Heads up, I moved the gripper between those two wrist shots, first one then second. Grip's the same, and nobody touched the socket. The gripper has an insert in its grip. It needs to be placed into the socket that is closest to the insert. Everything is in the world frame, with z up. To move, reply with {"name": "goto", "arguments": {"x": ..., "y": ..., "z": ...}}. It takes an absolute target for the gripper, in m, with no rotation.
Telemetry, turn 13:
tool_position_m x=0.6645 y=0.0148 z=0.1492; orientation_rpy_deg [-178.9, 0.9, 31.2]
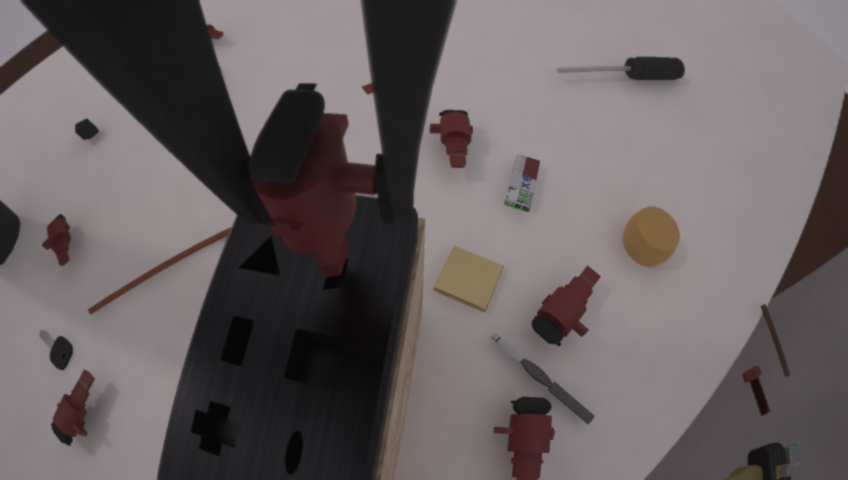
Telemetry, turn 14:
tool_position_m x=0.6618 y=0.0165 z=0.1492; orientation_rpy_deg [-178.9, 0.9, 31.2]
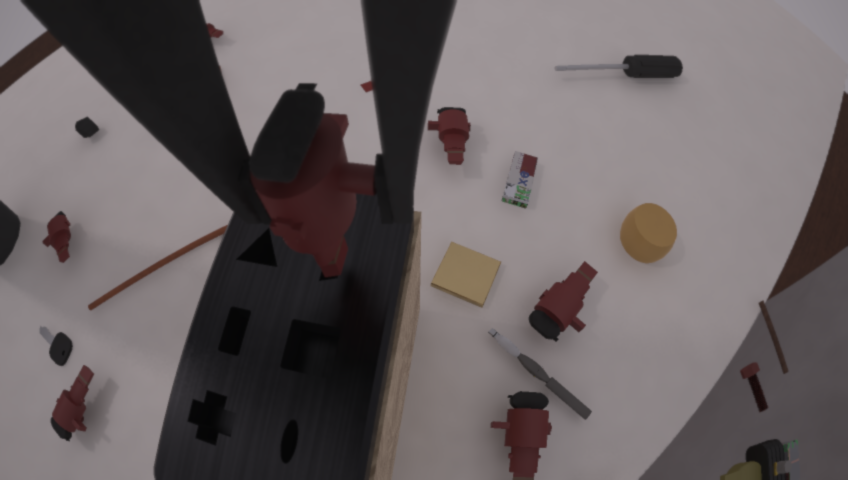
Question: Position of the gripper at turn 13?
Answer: x=0.6645 y=0.0148 z=0.1492
